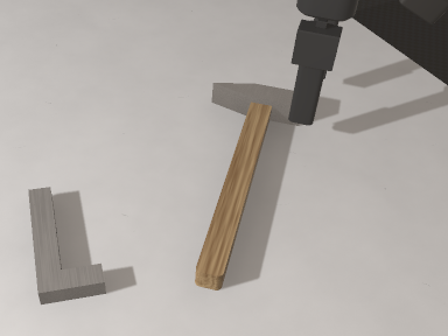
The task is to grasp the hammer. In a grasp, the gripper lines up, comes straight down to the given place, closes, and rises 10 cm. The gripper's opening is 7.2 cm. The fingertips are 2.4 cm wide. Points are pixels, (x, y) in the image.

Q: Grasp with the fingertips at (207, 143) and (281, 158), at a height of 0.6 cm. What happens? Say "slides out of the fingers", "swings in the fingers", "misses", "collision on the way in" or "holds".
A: holds
